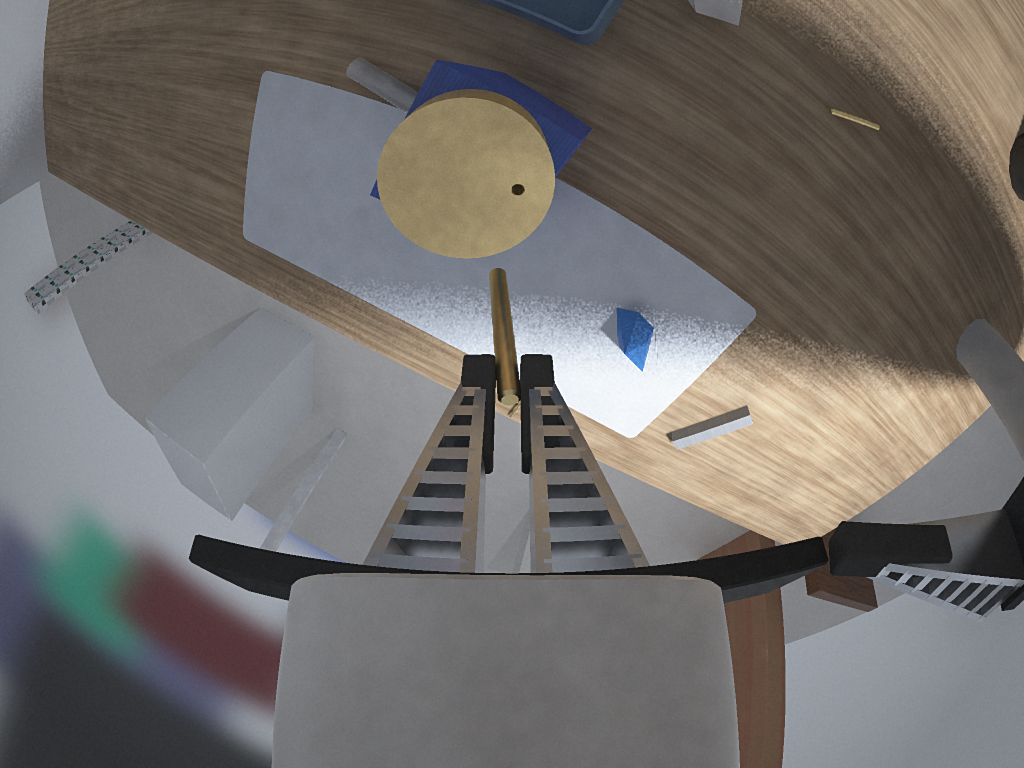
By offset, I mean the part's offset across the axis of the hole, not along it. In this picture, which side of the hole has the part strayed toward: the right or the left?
It has strayed toward the left.
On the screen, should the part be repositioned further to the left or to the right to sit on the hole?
It should be repositioned further to the right.
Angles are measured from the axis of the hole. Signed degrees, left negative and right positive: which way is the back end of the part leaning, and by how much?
+4°
